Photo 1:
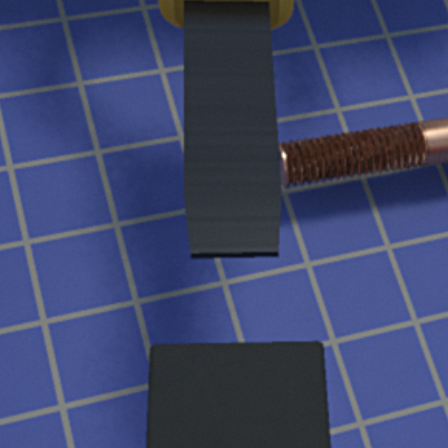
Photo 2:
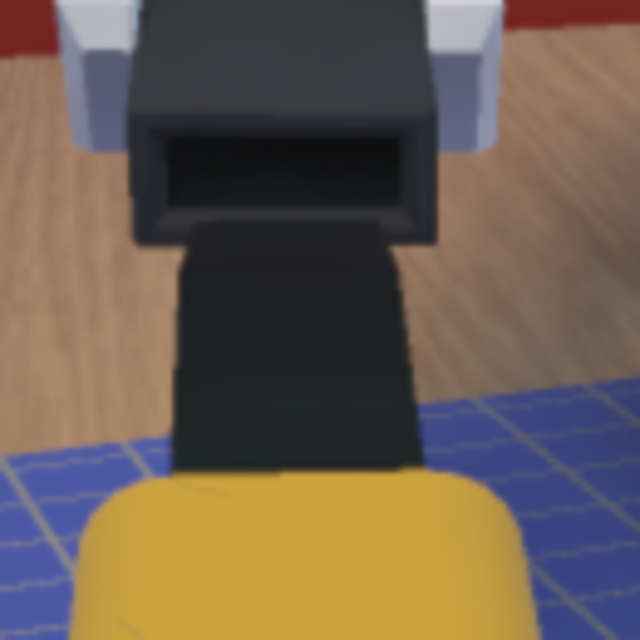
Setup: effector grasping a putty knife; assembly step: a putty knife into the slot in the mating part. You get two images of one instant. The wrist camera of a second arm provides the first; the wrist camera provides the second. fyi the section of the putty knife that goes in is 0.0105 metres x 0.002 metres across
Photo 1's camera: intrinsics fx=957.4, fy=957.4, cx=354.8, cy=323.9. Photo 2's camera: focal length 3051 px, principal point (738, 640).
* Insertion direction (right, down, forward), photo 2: [-0.13, -0.47, 0.87]
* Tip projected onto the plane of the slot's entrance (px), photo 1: (236, 353)
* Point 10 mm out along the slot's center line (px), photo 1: (236, 278)
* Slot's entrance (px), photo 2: (284, 179)
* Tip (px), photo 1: (234, 255)
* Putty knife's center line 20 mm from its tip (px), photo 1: (230, 115)

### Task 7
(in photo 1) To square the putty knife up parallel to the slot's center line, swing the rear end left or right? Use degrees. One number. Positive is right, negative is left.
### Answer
+1

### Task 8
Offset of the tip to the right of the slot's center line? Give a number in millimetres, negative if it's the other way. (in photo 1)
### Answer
-0.1
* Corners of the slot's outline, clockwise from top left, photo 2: (164, 143), (401, 143), (402, 214), (167, 215)
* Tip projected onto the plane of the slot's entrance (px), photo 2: (286, 150)
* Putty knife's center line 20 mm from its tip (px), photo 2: (294, 387)

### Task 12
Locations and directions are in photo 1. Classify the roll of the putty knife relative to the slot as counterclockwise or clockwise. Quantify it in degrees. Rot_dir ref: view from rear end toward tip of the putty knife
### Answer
0°
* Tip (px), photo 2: (287, 229)
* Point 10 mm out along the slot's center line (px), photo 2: (285, 246)

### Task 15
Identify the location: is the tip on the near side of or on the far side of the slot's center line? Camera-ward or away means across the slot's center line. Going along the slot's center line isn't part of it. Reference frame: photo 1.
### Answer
Near side

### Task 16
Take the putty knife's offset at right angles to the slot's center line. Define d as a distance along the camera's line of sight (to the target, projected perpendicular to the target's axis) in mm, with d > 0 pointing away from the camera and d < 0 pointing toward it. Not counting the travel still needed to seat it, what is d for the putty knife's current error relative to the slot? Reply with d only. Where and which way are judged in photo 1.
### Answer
-1.6
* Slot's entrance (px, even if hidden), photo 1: (237, 361)

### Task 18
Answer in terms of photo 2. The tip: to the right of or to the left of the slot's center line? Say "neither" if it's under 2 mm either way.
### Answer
neither

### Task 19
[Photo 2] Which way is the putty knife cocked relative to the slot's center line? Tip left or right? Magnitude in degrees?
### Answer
1° left

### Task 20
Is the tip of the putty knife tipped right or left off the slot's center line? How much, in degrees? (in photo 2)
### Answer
1° left
